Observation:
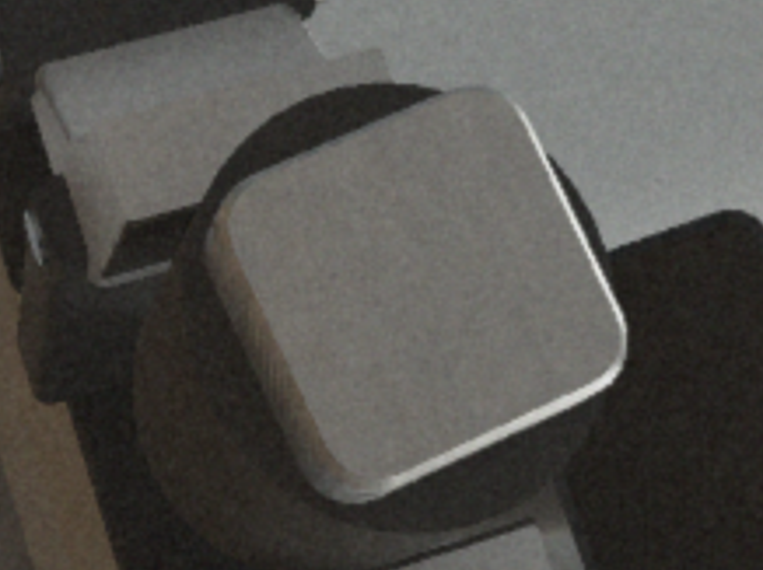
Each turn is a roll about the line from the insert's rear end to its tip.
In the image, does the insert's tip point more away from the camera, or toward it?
toward

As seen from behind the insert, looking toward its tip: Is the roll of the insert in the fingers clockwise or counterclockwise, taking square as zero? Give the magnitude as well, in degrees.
8° clockwise

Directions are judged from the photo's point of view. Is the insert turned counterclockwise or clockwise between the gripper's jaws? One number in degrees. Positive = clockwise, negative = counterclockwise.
-8

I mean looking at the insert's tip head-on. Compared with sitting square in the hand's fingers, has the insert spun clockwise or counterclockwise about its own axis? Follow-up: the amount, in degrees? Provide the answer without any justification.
8° counterclockwise
